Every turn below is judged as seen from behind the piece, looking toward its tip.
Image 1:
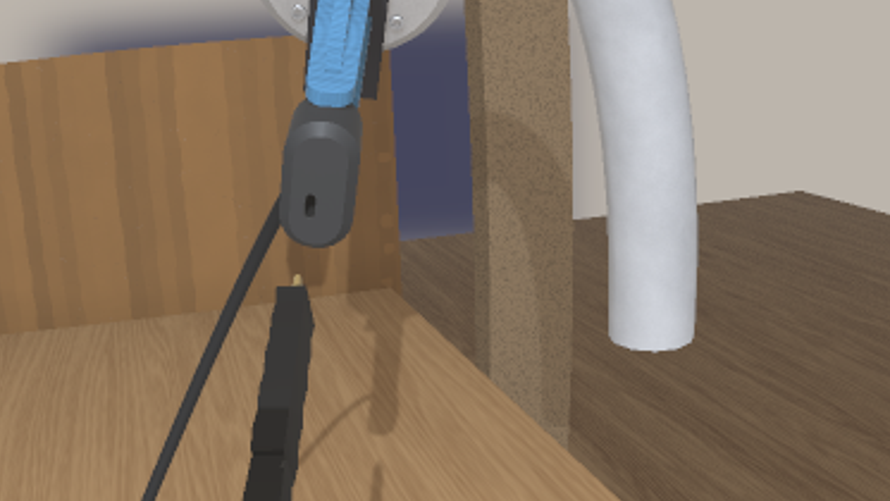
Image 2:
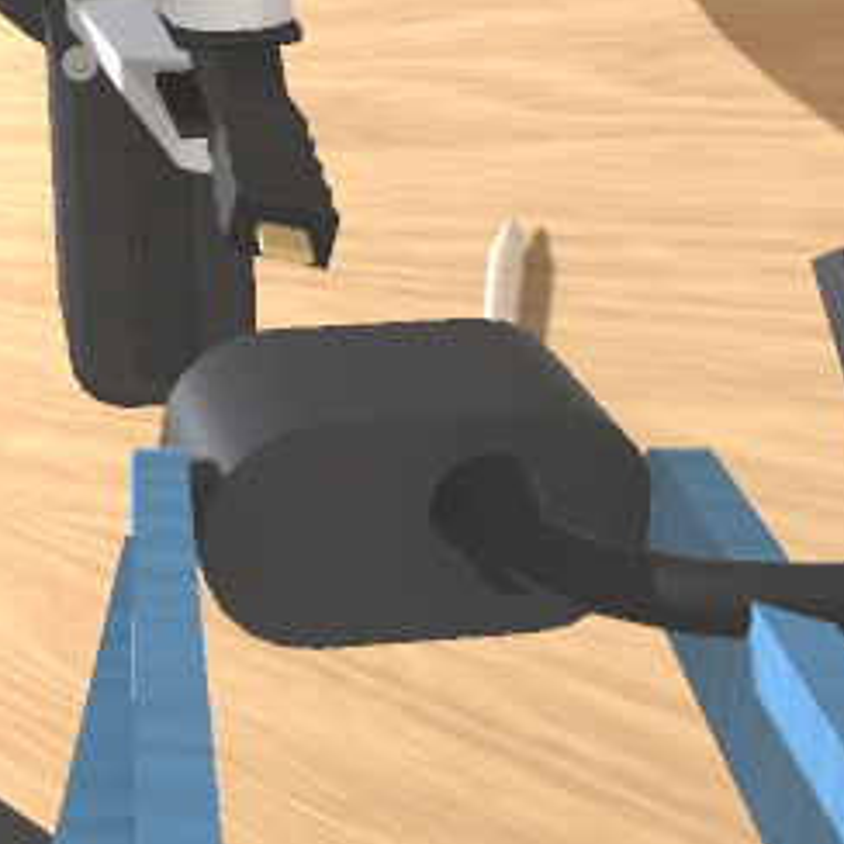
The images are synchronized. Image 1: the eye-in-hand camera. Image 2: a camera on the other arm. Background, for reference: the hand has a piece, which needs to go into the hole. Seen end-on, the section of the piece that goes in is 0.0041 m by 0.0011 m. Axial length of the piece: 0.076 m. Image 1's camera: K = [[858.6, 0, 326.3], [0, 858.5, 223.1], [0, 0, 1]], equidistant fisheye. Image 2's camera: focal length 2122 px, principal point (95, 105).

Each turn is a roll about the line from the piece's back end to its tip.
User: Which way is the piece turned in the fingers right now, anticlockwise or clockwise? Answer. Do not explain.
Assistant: anticlockwise
